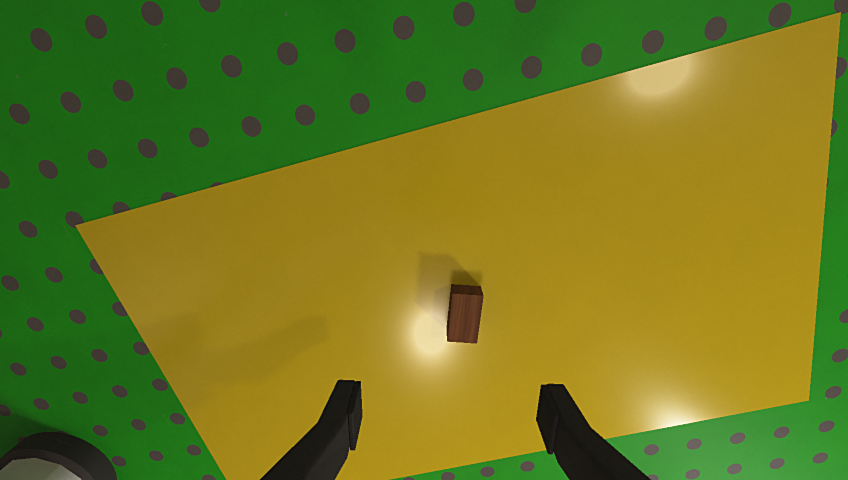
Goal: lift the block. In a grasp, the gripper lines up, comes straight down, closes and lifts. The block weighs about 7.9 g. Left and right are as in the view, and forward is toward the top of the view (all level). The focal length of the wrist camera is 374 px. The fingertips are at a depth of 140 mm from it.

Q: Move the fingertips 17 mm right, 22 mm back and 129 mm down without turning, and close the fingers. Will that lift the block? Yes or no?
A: Yes

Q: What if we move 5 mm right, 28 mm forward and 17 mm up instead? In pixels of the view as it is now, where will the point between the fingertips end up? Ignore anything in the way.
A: (472, 367)

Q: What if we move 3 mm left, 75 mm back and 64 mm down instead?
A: (436, 423)
